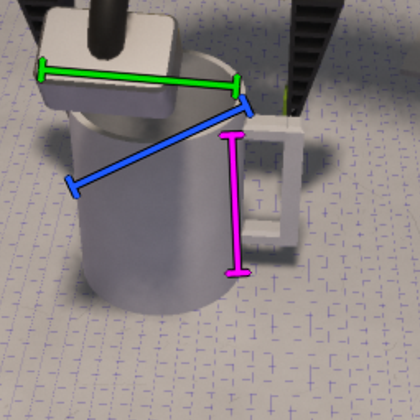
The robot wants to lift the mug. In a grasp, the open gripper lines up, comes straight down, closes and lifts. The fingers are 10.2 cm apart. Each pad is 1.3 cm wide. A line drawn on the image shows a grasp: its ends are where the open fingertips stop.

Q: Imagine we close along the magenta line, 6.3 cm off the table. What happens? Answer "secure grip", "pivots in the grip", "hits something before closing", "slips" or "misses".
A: hits something before closing
